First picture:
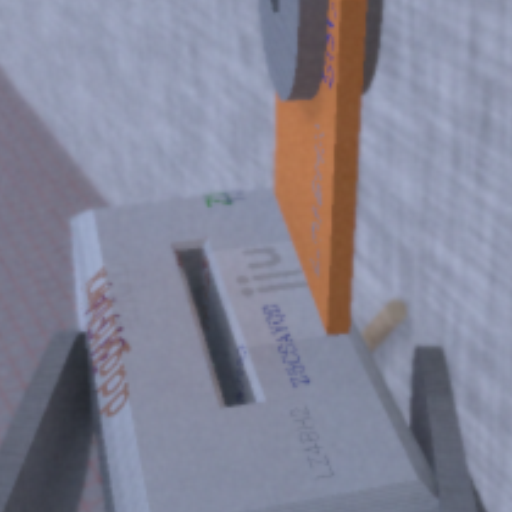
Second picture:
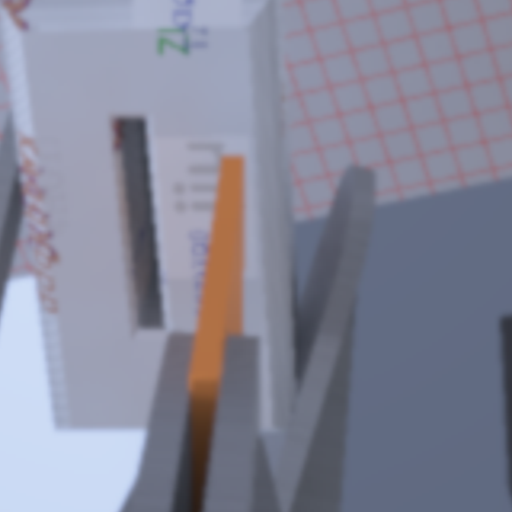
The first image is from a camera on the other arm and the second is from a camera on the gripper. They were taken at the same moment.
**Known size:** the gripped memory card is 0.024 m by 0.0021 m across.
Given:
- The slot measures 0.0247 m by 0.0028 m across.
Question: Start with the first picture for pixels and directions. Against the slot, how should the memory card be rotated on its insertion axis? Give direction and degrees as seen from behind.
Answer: Anticlockwise 4°
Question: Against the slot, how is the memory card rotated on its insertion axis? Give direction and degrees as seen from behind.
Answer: Clockwise 4°
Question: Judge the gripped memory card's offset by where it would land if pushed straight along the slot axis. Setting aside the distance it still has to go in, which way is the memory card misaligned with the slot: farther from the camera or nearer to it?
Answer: Farther
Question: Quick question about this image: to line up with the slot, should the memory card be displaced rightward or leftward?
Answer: It should be displaced leftward.
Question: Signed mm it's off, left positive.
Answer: -9.3 mm
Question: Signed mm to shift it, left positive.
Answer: 9.3 mm
